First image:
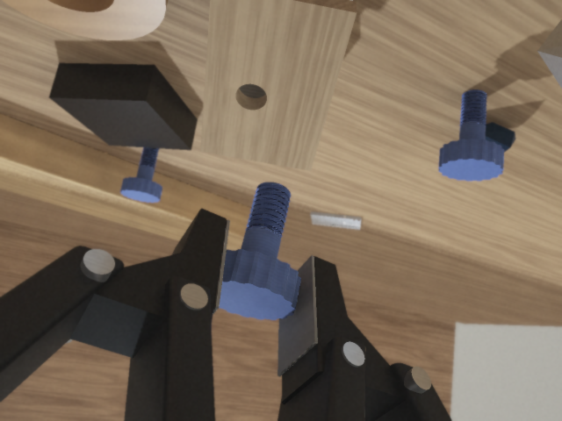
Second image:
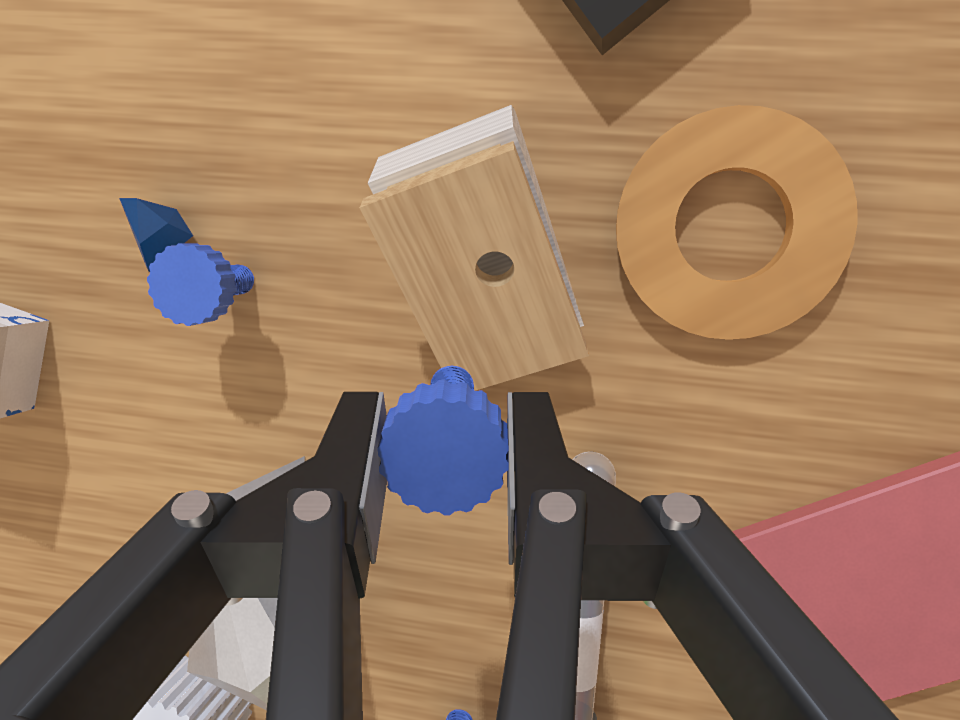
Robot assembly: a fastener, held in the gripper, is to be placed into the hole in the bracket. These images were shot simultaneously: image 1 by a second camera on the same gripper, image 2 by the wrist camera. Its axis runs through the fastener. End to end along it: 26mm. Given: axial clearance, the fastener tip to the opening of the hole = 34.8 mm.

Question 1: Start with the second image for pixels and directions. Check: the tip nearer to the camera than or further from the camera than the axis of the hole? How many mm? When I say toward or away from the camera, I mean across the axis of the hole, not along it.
5.7 mm further
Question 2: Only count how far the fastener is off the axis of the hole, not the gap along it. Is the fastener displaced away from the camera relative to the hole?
Yes
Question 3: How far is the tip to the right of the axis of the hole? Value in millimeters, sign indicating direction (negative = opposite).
-7.4
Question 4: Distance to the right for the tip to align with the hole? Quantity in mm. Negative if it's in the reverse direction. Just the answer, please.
7.4
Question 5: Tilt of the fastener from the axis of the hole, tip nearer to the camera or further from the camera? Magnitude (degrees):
12° further
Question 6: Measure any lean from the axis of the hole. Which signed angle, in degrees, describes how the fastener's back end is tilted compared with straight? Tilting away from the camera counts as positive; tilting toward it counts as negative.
-12°
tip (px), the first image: (273, 191)
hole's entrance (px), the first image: (251, 97)
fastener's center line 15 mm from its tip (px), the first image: (259, 250)
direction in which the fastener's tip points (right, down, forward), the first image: [0.19, -0.84, 0.50]
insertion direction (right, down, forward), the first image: [0.08, -0.75, 0.66]
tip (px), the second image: (452, 385)
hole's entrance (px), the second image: (494, 269)
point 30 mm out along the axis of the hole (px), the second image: (495, 345)
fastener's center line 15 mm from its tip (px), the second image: (447, 423)
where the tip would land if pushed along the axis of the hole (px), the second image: (459, 291)
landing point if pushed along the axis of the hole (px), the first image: (286, 96)
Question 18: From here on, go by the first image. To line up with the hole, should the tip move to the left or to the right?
left
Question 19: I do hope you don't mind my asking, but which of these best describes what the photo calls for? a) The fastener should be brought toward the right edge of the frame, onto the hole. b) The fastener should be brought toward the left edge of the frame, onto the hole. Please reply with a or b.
b
